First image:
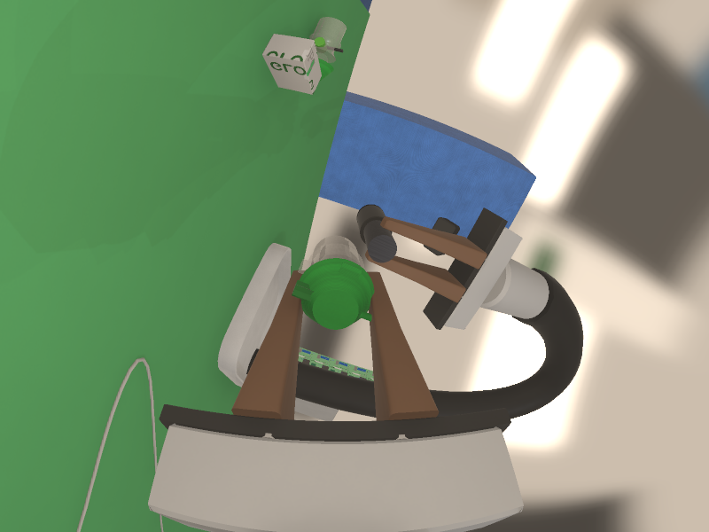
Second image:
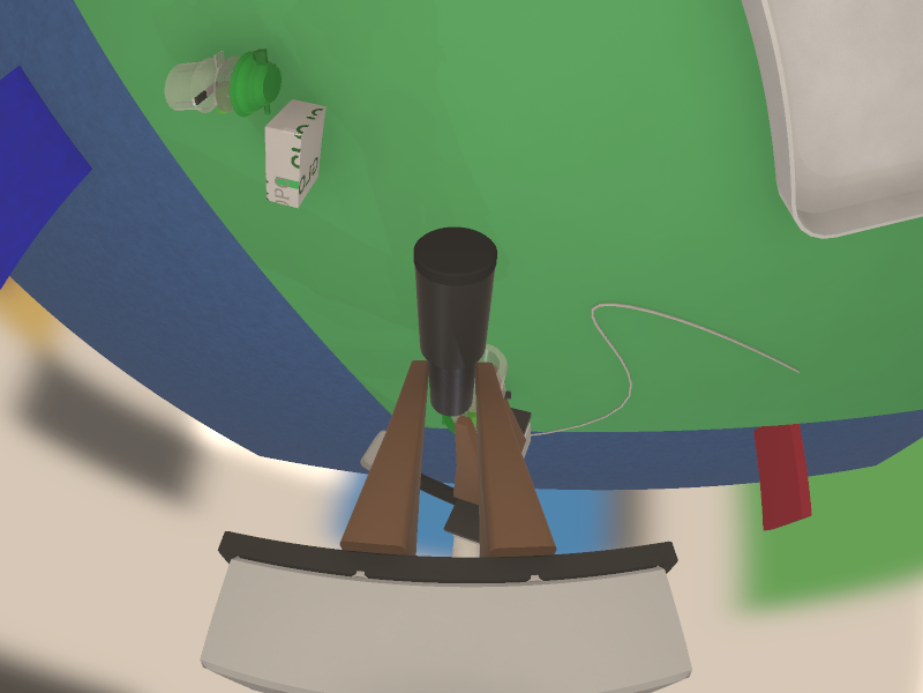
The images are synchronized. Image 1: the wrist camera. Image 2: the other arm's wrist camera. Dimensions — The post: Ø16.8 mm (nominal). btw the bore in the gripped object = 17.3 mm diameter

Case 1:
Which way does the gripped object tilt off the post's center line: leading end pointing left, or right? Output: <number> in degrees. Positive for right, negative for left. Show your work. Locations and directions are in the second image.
Leading end at [480, 363]
30 mm back along its center line: [474, 399]
If it were straight, that would be at [476, 399]
The difference has a component of 1.3 px left
At about 1.98 px/mm, that's 1.3 / 1.98 = 0.7 mm
Its tail end leans asin(0.7 / 30) = 1° that way, so its leading end points right
So: +1

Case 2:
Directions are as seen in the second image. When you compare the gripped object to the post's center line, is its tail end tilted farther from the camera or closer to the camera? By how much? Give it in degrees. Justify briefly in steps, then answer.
Leading end at [480, 363]
30 mm back along its center line: [474, 399]
If it were straight, that would be at [476, 399]
The difference has a component of 0.3 px closer to the camera
At about 1.66 px/mm, that's 0.3 / 1.66 = 0.2 mm
Its tail end leans asin(0.2 / 30) = 0° that way
So: 0°

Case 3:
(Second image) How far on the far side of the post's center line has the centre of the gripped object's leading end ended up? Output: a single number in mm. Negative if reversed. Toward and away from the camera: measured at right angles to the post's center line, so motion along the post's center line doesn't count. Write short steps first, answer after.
The second image: leading end at [480, 363], post at [451, 398]
The first image: leading end at [335, 257], post at [382, 249]
Let g be the gap along the axis, d the offset away from the second image's camera, and s the offset to the right in the second image
s ≈ 10.9 mm
In the second image it looks -15.8 mm out along the axis: 0.54 g - 0.84 d + 0.05 s = -15.8
In the first image it looks -25.3 mm across the axis (right is positive): -0.74 d - 0.67 s = -25.3
Solving: g = 7.6 mm, d = 24.3 mm
So: +24.3

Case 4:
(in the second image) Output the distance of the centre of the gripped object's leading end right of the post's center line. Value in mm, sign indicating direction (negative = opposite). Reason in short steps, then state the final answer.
Leading end at [480, 363], post at [451, 398]
Gap along the axis ≈ 7.3 mm
Pushed straight on, it lands at [481, 352]
Its miss has a component of 26.6 px right
Scale that way ≈ 2.43 px/mm
Offset = 26.6 / 2.43 = 10.9 mm
So: +10.9

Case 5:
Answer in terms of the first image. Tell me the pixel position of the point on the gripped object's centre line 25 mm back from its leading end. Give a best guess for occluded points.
[335, 276]

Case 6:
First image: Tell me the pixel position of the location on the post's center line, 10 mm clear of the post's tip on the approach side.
[384, 255]

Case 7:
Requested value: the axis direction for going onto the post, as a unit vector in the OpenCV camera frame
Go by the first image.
[-0.05, -0.40, 0.92]

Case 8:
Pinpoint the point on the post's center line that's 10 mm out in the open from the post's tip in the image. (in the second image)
[451, 411]

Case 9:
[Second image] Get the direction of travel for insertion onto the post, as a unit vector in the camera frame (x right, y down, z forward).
[0.03, -0.65, -0.76]

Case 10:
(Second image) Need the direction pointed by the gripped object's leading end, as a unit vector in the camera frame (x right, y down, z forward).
[0.06, -0.65, -0.76]

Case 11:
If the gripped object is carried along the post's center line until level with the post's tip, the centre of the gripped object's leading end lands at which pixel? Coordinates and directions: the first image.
[335, 252]
